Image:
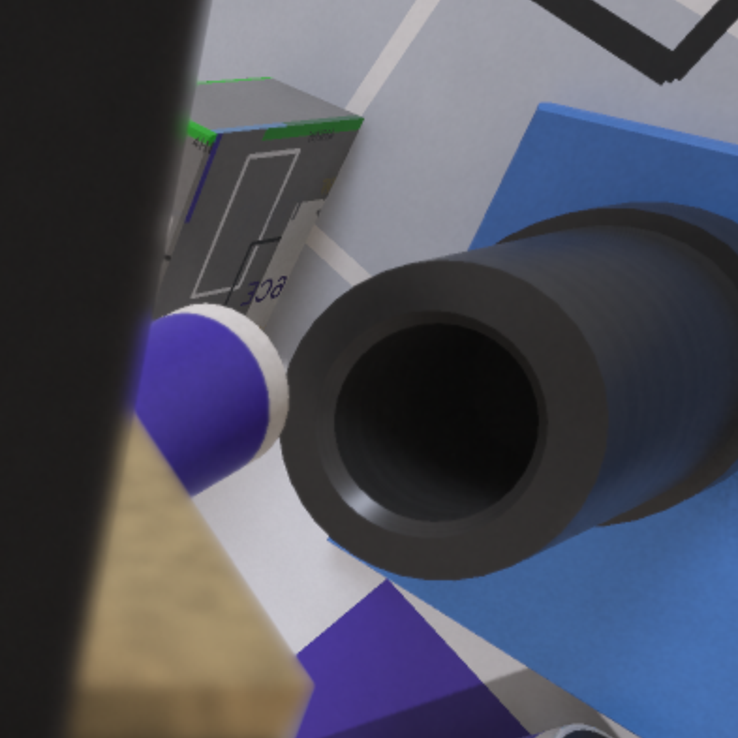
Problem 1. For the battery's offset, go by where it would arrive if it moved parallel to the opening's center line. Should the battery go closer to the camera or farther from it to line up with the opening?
Closer
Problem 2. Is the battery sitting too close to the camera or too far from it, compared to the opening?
Too far
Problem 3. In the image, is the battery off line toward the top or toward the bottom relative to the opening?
Toward the top
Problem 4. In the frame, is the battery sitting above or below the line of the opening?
Above
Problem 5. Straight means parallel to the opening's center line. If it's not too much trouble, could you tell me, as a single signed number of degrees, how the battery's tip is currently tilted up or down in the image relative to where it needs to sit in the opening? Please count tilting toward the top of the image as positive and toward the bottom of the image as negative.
+9°
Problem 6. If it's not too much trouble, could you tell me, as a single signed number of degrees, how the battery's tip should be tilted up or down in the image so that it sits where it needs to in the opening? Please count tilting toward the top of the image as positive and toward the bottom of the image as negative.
-9°
